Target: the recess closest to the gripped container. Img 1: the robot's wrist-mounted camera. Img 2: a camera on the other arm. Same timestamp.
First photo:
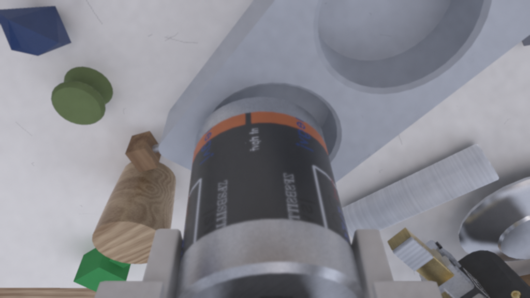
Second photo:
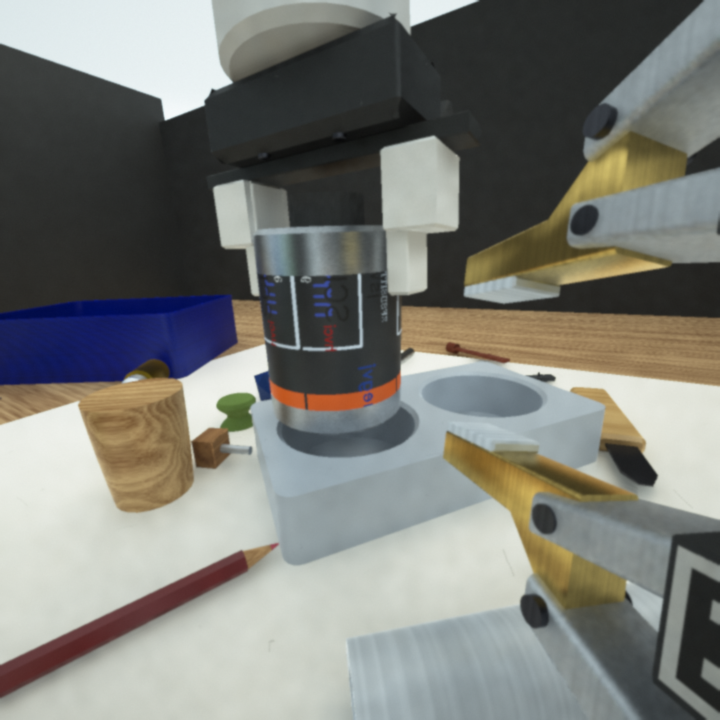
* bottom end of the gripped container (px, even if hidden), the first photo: [259, 147]
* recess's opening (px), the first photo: [273, 141]
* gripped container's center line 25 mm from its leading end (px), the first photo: [262, 187]
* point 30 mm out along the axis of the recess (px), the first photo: [276, 187]
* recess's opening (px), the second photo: [348, 419]
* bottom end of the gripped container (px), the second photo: [337, 404]
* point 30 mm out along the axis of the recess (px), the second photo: [344, 358]
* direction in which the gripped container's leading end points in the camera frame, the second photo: [0.03, 0.95, 0.32]
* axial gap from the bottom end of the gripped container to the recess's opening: 5.5 mm
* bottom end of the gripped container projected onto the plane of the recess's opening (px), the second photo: [338, 415]
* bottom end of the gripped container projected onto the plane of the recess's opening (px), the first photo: [259, 139]
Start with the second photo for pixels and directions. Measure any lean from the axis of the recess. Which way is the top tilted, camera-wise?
Toward the camera.
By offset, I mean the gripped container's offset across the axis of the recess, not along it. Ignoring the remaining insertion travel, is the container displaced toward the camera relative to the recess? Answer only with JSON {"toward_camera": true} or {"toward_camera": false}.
{"toward_camera": false}
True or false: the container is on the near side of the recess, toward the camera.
False
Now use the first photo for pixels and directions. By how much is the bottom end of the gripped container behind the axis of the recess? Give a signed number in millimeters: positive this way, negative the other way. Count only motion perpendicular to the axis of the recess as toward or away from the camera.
-1.8
